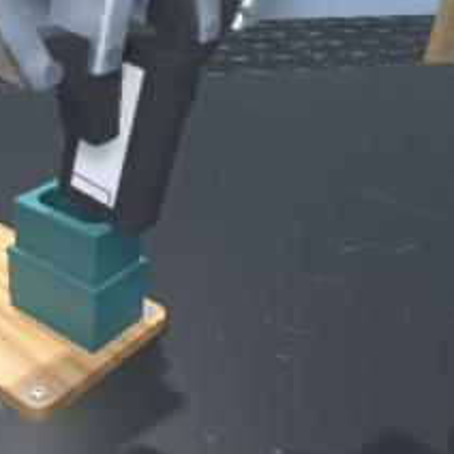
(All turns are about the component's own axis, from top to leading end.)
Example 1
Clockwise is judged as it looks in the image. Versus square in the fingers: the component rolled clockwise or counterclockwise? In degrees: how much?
counterclockwise, 8°
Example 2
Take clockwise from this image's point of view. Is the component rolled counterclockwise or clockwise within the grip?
counterclockwise
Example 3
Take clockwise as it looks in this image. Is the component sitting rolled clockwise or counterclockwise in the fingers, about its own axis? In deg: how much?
counterclockwise, 8°
